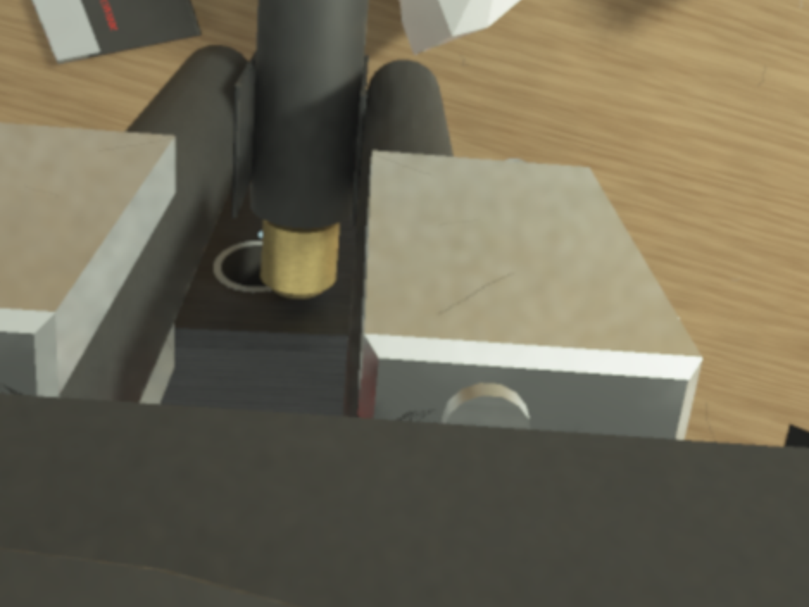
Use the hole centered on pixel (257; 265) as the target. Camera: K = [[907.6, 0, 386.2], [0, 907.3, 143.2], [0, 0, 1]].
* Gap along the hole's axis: 1.9 mm
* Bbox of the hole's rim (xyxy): [220, 244, 294, 287]
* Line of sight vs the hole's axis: 54.8 degrees
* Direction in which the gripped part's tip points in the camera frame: [-0.08, 0.94, 0.33]
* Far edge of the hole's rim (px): [258, 244]
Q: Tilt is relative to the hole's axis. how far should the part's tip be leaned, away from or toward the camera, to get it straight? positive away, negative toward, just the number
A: +7.9°
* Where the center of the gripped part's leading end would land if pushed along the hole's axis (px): [297, 294]
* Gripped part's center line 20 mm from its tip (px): [304, 171]
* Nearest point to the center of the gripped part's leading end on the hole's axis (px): [257, 256]
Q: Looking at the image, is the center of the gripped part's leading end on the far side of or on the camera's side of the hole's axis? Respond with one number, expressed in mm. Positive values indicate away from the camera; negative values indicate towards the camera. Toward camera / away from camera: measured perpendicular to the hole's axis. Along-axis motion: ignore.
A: -8.6
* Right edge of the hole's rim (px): [294, 264]
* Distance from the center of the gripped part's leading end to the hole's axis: 10.8 mm
